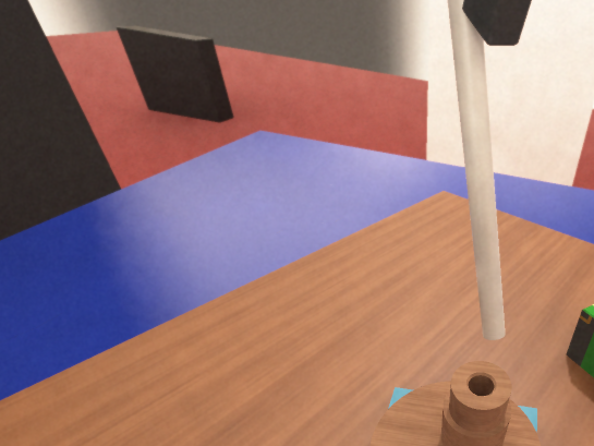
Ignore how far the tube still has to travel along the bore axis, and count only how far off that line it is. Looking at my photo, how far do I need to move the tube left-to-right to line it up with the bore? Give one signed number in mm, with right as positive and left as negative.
-1.0 mm

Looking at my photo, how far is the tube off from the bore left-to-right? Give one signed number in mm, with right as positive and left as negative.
+1.0 mm

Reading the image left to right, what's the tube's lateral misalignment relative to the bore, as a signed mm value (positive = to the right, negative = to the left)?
+1.0 mm

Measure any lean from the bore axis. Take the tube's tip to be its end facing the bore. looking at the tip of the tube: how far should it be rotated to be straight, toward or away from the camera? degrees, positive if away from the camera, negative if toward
+16°

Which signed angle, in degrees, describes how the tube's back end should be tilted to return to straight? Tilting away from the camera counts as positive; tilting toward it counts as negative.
-16°

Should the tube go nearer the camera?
Yes

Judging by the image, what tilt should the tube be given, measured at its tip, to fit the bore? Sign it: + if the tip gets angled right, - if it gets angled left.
-14°

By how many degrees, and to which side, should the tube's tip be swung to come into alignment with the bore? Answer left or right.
14 degrees, left

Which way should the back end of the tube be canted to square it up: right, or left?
It should be canted right.
